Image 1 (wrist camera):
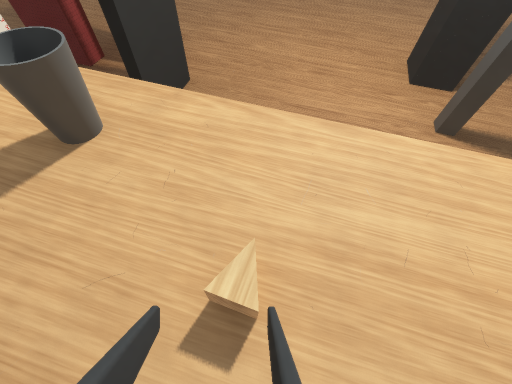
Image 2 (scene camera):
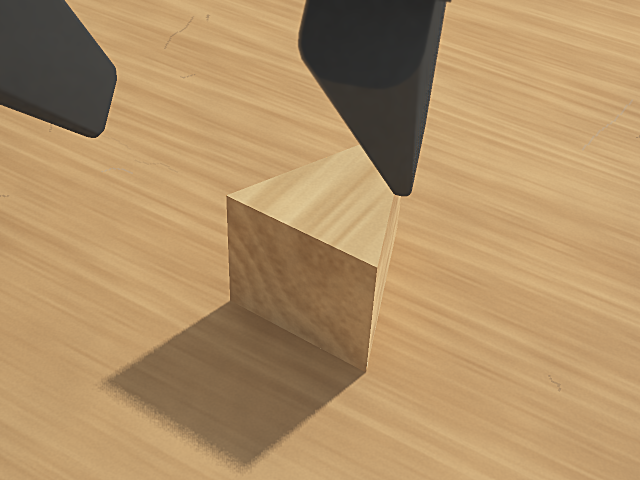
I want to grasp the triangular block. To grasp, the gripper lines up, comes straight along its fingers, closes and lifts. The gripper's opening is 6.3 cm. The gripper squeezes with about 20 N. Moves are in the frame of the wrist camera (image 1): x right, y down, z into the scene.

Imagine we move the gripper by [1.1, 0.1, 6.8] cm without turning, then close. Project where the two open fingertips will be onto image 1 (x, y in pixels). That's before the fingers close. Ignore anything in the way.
[203, 279] and [276, 279]

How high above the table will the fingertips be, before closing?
2.5 cm

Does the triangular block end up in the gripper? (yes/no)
yes
